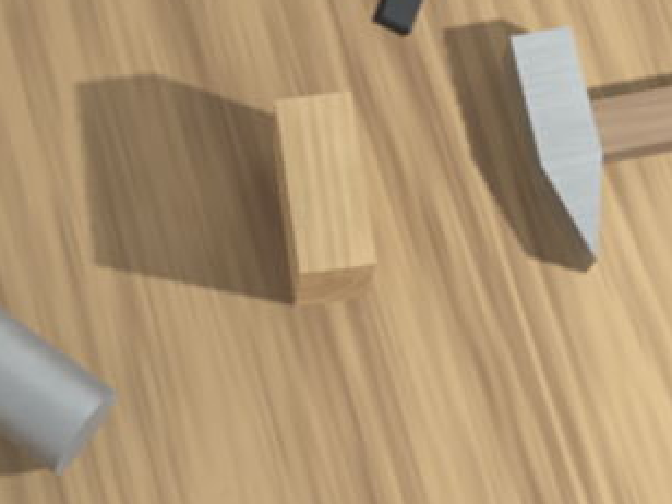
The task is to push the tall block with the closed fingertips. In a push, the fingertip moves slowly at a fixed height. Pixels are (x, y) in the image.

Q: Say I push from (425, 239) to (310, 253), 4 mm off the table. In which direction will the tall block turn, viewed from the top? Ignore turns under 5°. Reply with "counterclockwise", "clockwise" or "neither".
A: clockwise
